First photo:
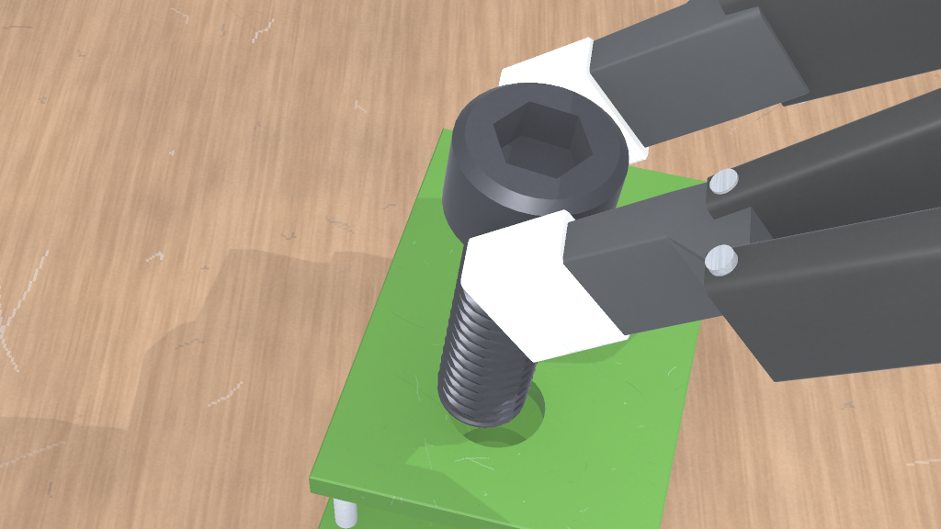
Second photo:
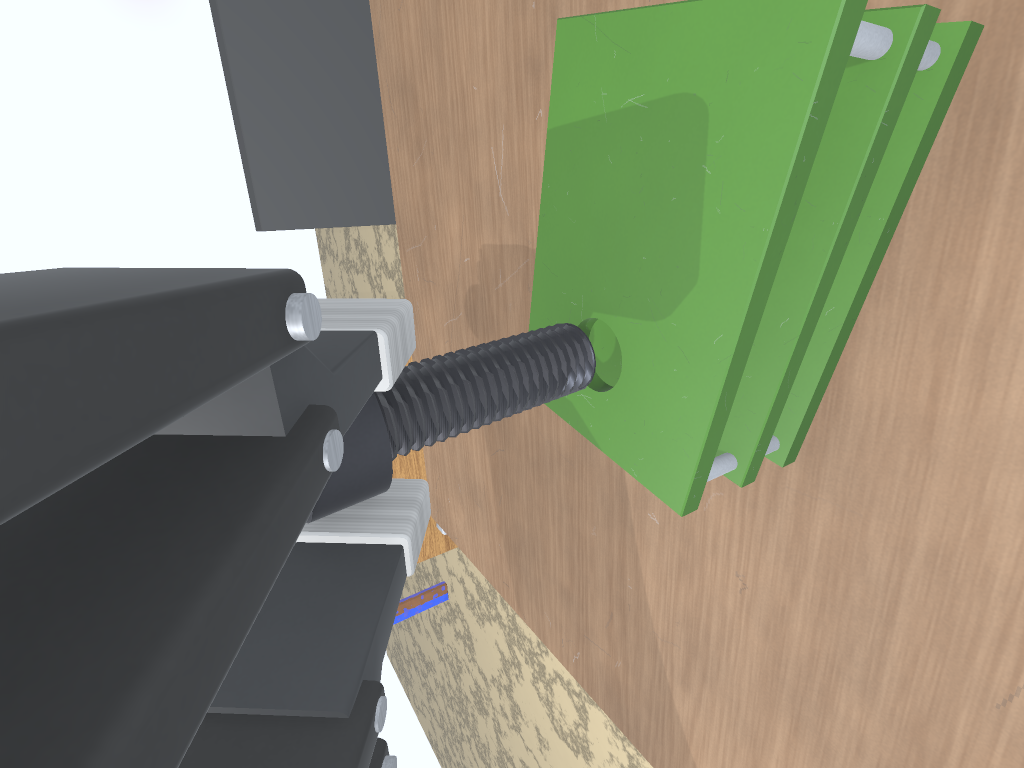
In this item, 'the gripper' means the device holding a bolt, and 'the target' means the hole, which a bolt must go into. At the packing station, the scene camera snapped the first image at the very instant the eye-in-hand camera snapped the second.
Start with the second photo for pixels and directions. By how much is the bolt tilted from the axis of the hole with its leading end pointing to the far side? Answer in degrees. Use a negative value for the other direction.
5

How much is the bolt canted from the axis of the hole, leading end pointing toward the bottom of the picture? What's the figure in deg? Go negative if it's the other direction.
-4

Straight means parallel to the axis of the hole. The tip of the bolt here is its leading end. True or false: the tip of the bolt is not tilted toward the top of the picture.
False

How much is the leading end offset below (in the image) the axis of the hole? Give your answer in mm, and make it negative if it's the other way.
-1

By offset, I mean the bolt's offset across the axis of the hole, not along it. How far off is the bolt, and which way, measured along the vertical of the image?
1 mm toward the top

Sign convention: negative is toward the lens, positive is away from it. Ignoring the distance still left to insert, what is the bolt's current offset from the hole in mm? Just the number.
3

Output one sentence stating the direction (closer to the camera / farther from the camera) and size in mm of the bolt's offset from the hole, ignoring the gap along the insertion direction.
The bolt is 3 mm farther from the camera.
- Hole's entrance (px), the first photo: (496, 406)
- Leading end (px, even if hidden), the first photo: (481, 390)
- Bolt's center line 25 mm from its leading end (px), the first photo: (497, 324)
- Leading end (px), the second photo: (572, 356)
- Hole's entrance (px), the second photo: (595, 355)
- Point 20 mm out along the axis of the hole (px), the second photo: (537, 368)
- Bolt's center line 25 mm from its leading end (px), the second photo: (501, 378)
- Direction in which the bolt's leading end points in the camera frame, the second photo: [0.79, -0.26, 0.56]
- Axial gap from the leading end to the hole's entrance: 6 mm
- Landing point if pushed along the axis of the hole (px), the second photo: (587, 352)
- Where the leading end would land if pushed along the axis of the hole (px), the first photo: (480, 405)

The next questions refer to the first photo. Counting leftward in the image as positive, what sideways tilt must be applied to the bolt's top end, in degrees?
6°
